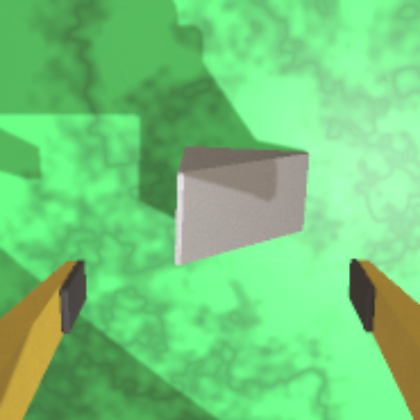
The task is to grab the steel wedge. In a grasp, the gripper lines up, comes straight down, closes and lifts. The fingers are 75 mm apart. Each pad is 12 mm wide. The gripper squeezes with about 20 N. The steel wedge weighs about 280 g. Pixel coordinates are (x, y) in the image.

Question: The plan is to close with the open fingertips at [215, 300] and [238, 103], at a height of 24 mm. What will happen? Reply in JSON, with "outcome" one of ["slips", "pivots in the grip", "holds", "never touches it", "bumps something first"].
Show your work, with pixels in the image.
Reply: Way in: clear.
The fingers overlap it by 10 mm from their tips.
Width at the pads: 32 mm
Once gripped, the pads press on it head-on.
Weight: about 280 g
Center of mass: [227, 197], 1 mm horizontally from the middle of where it's gripped
The pads can hold that.
Answer: {"outcome": "holds"}
